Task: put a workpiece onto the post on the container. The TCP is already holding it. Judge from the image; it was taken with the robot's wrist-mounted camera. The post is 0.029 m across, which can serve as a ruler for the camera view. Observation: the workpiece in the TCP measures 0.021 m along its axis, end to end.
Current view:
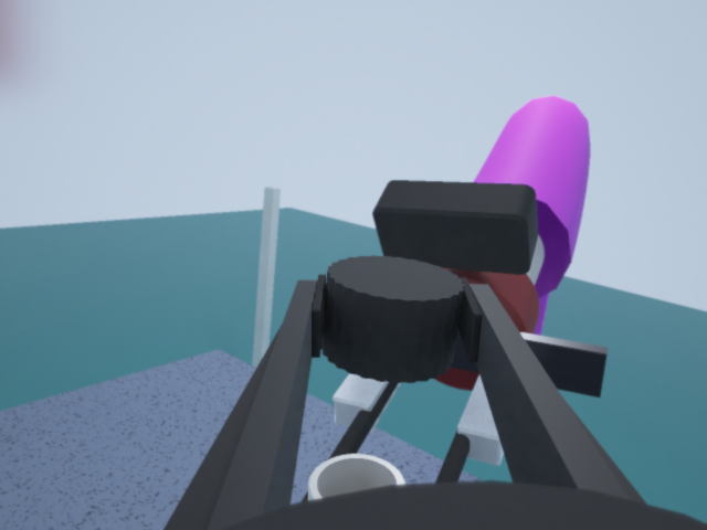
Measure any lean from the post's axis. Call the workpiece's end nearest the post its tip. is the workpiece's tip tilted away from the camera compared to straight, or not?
no
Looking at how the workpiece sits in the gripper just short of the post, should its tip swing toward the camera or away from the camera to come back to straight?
Its tip should swing 3° away from the camera.
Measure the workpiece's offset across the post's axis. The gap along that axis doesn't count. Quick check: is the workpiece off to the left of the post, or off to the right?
It's off to the right.
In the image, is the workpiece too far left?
No
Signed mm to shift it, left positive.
6.9 mm
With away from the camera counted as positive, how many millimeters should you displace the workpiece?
2.4 mm
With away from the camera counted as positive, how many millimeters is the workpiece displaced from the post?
-2.4 mm
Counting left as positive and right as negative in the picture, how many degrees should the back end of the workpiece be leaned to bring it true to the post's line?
4°
